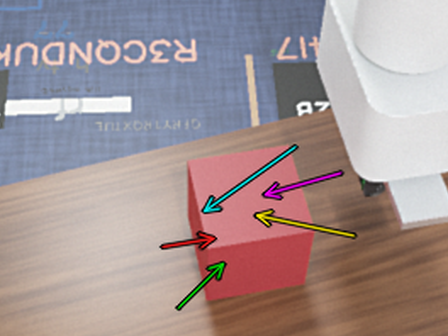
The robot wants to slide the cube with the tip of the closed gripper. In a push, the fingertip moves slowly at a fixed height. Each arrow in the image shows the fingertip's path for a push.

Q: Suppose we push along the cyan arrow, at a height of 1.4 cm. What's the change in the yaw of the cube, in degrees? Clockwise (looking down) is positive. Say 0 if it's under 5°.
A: -41
